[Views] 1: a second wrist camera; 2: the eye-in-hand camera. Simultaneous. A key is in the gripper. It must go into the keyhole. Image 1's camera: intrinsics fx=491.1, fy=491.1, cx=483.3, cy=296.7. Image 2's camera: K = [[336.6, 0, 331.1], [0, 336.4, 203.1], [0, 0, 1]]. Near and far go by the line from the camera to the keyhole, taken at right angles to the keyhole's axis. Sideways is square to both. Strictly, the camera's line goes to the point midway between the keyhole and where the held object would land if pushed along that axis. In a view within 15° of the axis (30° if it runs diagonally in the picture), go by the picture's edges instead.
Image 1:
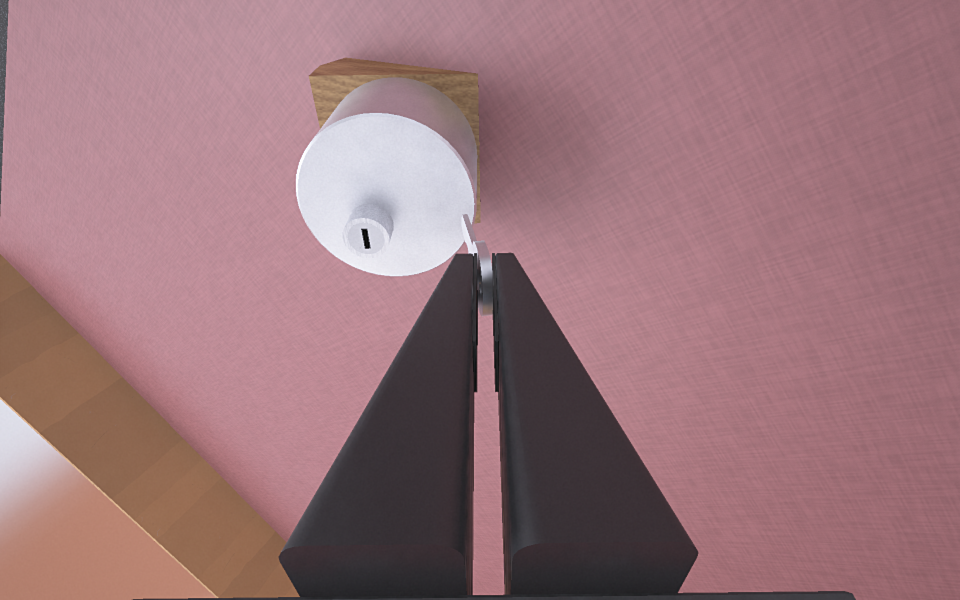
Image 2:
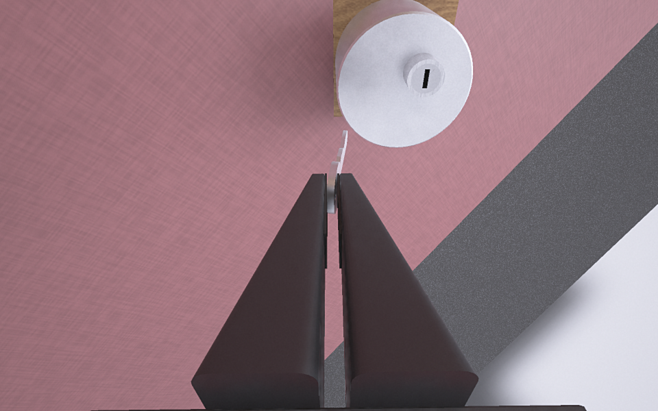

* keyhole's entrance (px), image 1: (366, 238)
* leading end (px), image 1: (464, 222)
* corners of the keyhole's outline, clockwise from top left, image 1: (361, 228), (367, 228), (370, 248), (364, 248)
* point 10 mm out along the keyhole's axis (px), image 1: (361, 252)
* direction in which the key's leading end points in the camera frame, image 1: [-0.16, -0.51, 0.85]
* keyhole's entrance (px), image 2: (426, 78)
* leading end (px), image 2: (345, 132)
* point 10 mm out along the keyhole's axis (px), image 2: (430, 85)
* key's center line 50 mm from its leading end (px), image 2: (330, 204)
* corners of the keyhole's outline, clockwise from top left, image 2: (425, 69), (430, 69), (427, 88), (422, 88)
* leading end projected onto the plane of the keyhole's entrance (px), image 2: (344, 115)
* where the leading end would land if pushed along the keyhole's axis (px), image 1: (465, 195)

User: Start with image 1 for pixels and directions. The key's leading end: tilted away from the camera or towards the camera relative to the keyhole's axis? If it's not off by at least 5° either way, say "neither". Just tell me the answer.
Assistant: away

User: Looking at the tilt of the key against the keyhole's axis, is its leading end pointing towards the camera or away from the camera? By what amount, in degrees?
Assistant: away, 9°

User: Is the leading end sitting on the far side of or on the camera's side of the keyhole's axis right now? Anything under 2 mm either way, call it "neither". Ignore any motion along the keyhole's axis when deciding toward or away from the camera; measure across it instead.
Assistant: camera's side

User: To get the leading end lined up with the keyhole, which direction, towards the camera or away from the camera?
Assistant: away

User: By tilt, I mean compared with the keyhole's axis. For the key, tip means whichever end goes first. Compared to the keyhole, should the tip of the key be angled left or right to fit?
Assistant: Right.

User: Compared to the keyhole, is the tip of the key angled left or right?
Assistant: Left.
